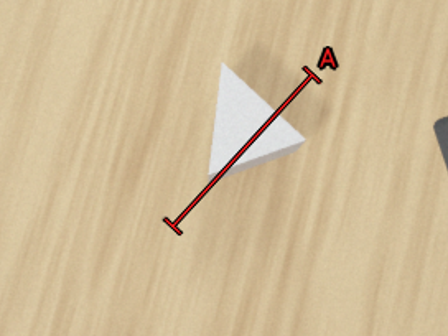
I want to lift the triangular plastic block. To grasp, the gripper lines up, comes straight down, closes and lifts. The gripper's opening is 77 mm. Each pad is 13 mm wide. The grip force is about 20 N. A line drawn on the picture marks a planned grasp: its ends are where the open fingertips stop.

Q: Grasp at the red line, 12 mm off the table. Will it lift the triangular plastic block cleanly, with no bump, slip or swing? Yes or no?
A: Yes
